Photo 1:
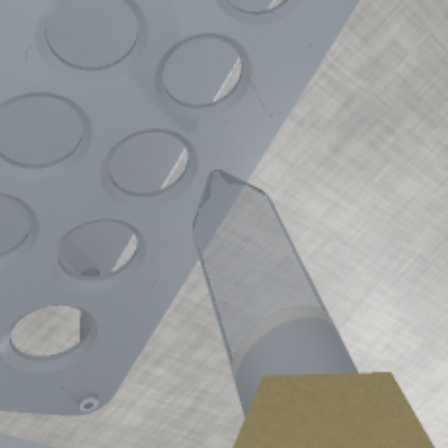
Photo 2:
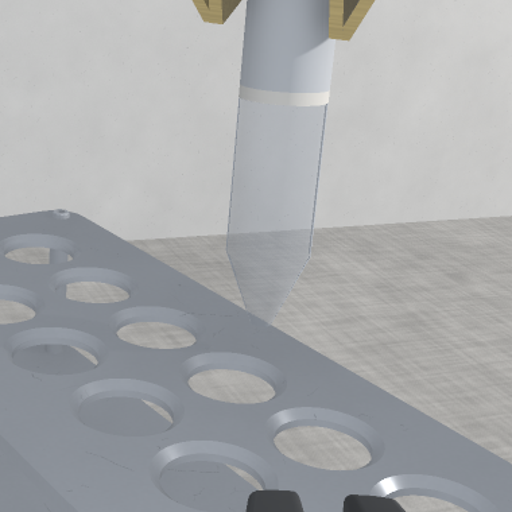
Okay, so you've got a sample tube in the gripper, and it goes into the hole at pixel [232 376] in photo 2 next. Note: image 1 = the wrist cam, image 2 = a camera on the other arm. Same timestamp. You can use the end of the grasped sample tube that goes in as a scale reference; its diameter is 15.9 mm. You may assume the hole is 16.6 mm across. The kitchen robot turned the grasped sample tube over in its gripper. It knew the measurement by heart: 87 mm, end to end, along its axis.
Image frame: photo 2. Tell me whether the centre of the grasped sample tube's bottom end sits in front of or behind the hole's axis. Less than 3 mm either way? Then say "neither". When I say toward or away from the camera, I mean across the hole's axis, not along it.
behind

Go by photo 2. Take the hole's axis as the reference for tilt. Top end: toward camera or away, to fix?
toward

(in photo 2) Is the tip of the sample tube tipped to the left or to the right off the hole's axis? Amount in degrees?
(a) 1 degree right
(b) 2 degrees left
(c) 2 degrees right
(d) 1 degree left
c

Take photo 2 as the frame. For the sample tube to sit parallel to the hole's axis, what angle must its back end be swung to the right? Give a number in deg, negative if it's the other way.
+2

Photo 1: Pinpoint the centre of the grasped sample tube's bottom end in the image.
[216, 177]

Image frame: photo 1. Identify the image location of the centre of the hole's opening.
[150, 169]

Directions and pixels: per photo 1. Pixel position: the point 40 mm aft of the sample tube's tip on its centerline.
[277, 332]

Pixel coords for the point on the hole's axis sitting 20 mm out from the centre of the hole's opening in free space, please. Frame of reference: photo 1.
[158, 238]

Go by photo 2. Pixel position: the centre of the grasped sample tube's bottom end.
[260, 323]

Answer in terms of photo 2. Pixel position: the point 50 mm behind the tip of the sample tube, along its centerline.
[287, 59]

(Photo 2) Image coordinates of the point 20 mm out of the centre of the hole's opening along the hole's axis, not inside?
[245, 277]

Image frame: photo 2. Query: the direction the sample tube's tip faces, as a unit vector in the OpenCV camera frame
[-0.05, 0.94, 0.33]

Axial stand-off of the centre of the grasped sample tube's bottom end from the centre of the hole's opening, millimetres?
6 mm

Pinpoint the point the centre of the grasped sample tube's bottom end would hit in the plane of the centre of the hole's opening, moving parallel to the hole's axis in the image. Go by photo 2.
[256, 350]

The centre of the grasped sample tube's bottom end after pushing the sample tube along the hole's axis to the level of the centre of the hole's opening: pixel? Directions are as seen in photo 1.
[211, 160]
